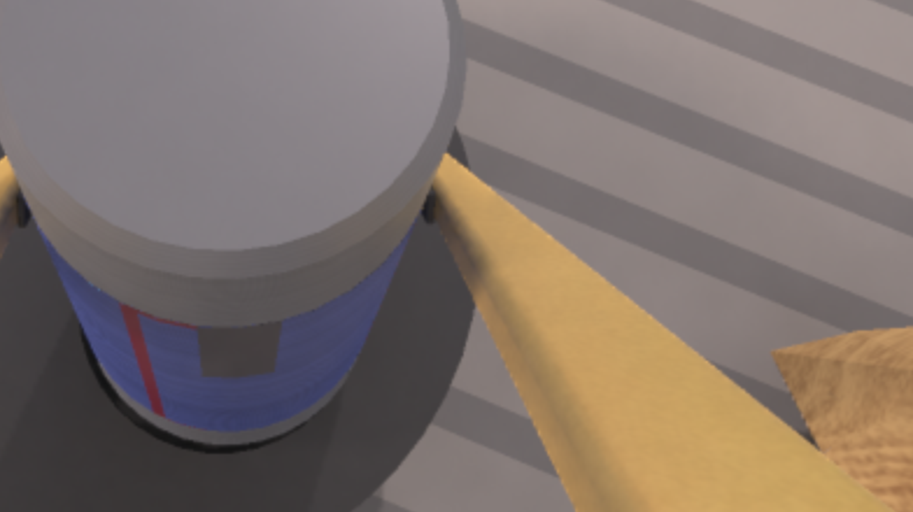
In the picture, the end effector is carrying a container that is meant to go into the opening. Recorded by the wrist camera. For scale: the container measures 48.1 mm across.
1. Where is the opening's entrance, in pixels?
(219, 303)

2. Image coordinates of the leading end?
(226, 299)

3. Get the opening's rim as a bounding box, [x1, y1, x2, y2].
[78, 164, 358, 452]

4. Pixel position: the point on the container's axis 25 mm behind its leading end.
(226, 256)

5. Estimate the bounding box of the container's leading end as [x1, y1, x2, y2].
[99, 178, 354, 432]

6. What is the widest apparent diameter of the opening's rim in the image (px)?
290

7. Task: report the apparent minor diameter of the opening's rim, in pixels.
280

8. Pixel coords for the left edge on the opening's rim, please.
(78, 302)

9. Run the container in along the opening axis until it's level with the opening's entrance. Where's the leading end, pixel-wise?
(224, 302)

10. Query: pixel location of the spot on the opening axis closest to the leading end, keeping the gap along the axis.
(222, 300)

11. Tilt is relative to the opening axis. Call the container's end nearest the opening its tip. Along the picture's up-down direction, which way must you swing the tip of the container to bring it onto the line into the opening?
Upward

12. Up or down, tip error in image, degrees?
Down 10°

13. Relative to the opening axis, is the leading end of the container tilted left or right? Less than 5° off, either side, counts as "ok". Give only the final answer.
ok

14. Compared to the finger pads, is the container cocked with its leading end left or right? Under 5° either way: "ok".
ok
